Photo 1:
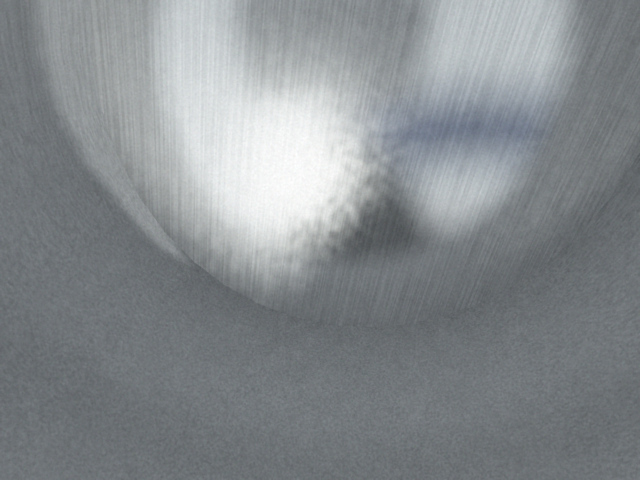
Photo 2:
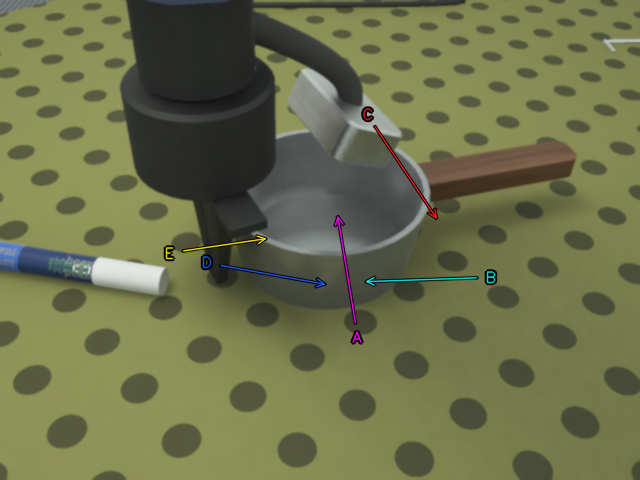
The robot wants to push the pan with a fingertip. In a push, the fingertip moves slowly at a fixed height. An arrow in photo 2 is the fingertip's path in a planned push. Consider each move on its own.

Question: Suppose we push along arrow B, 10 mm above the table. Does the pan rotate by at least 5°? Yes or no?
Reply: Yes

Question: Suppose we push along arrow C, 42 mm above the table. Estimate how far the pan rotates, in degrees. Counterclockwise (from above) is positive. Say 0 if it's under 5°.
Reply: -36
